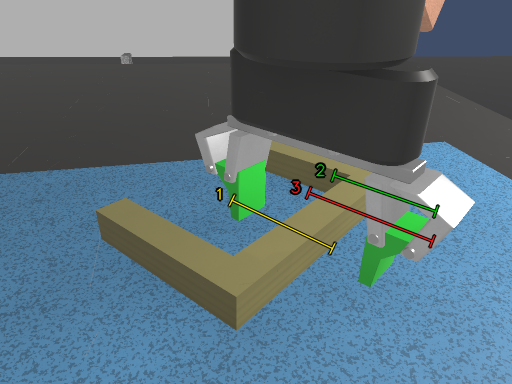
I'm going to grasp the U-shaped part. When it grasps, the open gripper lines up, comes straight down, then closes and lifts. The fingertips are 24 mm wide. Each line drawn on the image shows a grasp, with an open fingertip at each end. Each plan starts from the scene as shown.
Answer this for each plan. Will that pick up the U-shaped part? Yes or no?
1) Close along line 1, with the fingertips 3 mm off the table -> Yes
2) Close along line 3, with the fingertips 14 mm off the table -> Yes
